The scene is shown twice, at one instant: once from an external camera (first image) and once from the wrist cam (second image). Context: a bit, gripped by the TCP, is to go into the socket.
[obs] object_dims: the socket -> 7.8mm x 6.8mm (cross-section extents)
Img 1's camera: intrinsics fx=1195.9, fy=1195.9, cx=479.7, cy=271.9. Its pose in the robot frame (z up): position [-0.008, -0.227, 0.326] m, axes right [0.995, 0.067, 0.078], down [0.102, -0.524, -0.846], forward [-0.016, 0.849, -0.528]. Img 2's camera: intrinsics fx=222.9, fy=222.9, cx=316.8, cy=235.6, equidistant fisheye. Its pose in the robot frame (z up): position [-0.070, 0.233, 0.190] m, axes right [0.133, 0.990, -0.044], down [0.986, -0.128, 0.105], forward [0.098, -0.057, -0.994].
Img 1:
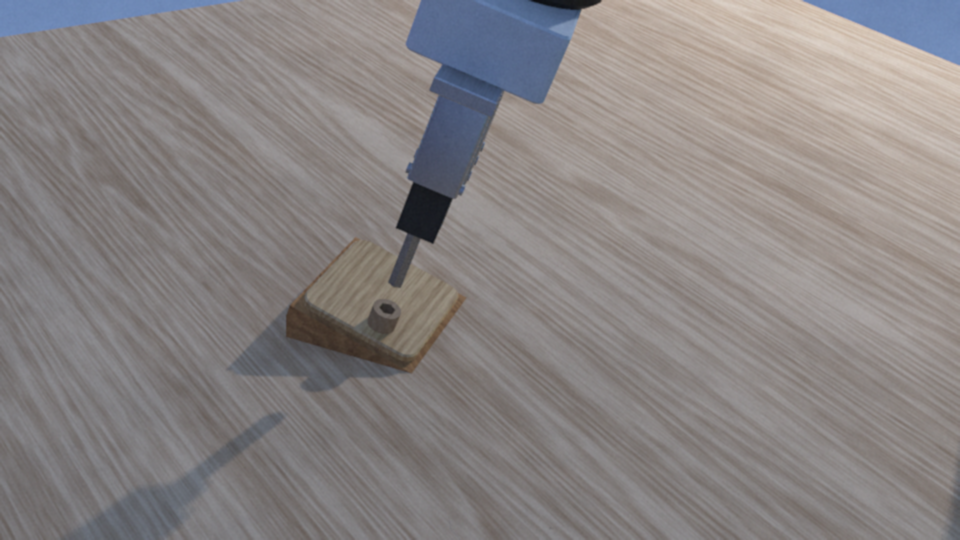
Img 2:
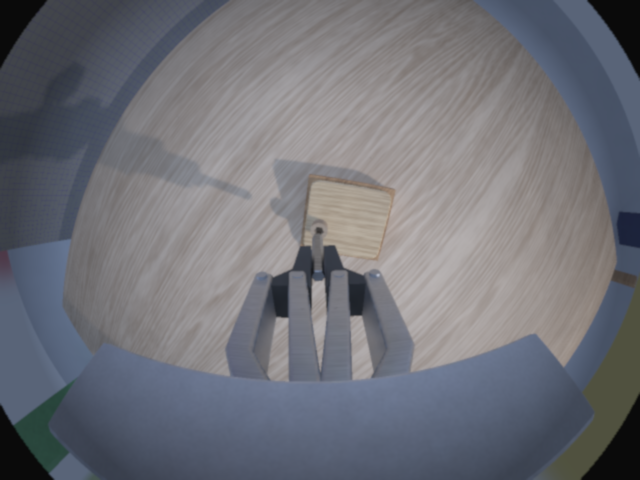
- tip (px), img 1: (395, 283)
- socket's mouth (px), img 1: (387, 308)
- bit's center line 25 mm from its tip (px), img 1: (412, 238)
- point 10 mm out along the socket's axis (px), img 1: (393, 292)
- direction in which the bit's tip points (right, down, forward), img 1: [-0.35, 0.79, 0.50]
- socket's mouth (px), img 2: (318, 231)
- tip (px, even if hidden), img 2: (317, 237)
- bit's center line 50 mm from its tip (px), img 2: (318, 275)
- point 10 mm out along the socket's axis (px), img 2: (317, 236)
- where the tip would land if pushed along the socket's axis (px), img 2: (319, 230)
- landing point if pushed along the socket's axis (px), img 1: (385, 307)
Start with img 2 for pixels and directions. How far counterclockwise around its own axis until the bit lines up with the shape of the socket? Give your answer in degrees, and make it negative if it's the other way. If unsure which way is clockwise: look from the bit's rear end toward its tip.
-9
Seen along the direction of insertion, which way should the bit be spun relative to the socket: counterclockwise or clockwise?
It should be spun clockwise.
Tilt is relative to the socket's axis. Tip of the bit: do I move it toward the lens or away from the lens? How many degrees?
Toward the lens, 2°
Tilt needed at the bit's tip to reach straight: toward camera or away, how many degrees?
Toward, 2°
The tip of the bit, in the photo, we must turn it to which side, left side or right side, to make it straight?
right
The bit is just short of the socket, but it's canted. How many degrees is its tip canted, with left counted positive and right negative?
+5°
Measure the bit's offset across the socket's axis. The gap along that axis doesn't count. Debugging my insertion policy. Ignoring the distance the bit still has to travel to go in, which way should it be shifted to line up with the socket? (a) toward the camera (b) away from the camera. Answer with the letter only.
b
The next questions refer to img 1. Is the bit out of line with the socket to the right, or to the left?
left
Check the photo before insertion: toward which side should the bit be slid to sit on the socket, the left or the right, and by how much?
The right, 1.0 mm
